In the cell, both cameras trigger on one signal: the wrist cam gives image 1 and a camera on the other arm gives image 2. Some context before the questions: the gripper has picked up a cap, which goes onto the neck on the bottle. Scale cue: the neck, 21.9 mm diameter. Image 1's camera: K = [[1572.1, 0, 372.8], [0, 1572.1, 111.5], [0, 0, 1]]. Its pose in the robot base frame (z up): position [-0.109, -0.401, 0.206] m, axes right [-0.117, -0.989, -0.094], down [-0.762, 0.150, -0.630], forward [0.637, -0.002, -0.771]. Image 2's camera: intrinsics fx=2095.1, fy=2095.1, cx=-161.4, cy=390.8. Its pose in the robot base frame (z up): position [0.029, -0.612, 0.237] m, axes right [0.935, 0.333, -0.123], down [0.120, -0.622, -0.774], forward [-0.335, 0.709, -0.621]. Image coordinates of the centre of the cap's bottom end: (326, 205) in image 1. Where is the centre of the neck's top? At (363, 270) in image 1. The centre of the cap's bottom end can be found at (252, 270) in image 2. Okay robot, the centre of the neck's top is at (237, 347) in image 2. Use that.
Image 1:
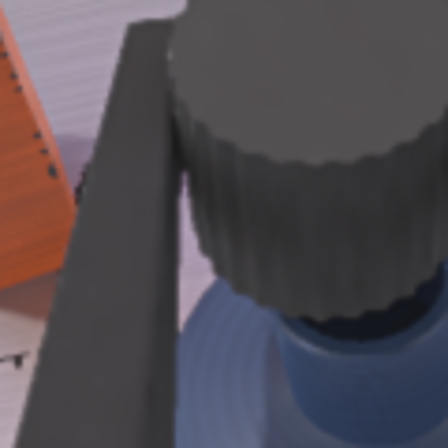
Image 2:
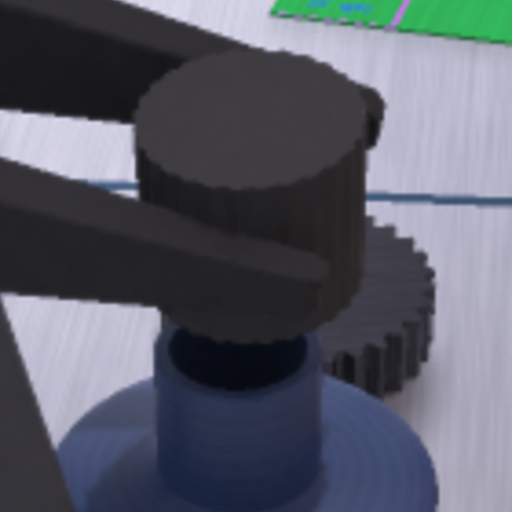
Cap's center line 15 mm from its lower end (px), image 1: (322, 111)
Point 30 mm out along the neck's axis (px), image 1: (331, 91)
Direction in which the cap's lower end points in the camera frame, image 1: [0.00, 0.64, 0.77]
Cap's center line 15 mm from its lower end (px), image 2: (250, 178)
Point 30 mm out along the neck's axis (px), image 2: (236, 152)
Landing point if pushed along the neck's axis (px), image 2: (252, 336)
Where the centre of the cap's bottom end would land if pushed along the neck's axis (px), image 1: (337, 263)

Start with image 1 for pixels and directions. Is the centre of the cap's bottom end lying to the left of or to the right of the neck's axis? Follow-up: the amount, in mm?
2.6 mm left

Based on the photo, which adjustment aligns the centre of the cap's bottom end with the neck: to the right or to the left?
Right

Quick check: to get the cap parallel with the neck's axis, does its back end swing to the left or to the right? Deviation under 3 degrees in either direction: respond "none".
Left

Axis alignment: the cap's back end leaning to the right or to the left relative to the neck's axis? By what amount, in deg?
5 degrees right

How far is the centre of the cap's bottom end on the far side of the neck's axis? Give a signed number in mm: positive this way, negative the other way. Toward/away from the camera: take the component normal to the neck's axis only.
1.6

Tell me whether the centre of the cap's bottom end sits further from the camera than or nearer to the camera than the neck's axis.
Further
